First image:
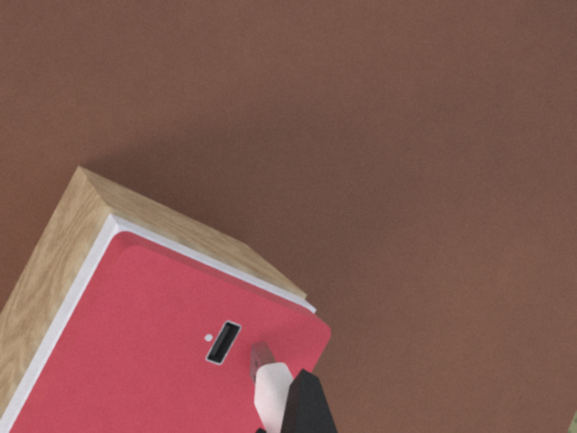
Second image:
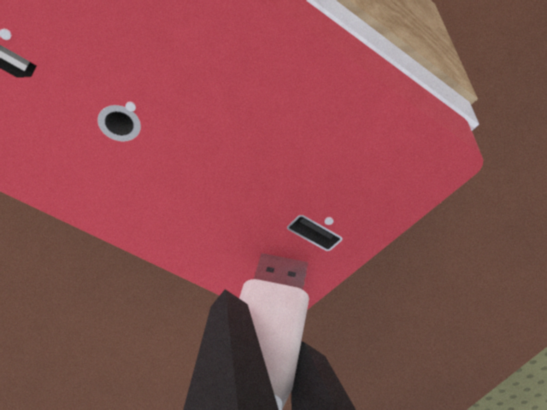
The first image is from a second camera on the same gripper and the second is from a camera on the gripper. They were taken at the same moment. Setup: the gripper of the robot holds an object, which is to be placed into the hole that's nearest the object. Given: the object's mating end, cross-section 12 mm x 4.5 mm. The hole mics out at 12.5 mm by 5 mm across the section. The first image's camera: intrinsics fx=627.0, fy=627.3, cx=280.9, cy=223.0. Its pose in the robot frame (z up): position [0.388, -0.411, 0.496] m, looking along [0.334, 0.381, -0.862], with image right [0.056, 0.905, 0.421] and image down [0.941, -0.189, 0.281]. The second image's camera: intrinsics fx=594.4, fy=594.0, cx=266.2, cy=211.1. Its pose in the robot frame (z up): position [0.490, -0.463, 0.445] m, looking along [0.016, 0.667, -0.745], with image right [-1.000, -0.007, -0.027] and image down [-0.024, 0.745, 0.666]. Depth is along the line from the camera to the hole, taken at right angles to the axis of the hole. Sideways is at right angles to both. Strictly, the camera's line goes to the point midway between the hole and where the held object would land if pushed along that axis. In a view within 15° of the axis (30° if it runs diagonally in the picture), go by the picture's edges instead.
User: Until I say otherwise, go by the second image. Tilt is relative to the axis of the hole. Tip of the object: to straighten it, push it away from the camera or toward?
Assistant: Toward
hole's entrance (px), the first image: (223, 342)
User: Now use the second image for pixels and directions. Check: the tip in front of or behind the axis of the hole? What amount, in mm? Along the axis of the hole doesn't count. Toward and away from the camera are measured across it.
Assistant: 9.2 mm behind
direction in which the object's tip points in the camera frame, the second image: [0.19, -0.57, 0.80]
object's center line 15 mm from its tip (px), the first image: (273, 391)
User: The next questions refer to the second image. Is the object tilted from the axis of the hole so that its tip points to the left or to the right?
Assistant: right
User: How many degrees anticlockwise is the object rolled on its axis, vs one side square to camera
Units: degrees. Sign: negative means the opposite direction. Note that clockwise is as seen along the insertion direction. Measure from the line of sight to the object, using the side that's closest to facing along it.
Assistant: +4
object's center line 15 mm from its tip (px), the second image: (273, 305)
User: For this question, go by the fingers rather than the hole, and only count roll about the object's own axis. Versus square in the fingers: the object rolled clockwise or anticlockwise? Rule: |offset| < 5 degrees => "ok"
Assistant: anticlockwise
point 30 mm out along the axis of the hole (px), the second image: (319, 335)
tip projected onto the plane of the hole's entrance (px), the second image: (283, 259)
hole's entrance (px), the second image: (314, 233)
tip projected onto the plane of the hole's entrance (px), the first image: (255, 355)
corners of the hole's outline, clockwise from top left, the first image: (226, 321), (240, 326), (220, 363), (206, 358)
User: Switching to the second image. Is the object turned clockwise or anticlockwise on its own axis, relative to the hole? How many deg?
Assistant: 31 degrees anticlockwise
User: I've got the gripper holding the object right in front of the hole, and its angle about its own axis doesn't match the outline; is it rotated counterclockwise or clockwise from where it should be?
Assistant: It's rotated 31° counterclockwise from where it should be.
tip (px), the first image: (257, 357)
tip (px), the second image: (283, 263)
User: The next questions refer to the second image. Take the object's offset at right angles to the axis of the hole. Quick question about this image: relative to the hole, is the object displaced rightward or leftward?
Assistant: It's displaced leftward.
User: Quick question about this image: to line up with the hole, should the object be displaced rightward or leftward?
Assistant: It should be displaced rightward.
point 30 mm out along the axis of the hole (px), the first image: (264, 396)
